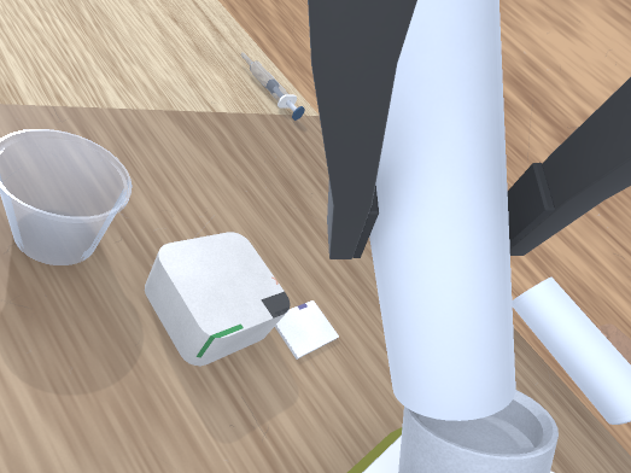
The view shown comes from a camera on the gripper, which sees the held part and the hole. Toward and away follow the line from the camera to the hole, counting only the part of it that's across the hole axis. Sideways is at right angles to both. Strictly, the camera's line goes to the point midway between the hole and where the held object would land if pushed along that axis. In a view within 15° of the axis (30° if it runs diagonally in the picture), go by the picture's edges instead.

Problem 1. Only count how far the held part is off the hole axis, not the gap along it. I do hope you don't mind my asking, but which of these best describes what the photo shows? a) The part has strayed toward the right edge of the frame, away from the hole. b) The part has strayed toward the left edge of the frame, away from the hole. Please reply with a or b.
b
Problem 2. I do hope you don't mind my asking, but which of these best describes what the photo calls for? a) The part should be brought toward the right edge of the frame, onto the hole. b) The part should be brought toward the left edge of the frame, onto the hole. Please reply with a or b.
a
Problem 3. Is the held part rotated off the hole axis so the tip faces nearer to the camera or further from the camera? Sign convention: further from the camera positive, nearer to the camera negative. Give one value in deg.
6
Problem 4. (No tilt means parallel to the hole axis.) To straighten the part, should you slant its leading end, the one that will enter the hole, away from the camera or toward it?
toward
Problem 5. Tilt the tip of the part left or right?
Left
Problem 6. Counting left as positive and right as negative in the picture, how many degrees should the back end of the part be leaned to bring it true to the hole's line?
-10°
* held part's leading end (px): (450, 384)
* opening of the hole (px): (476, 409)
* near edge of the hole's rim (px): (473, 444)
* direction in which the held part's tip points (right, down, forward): [0.22, 0.92, 0.31]
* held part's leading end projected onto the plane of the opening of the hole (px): (448, 401)
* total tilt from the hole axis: 11°
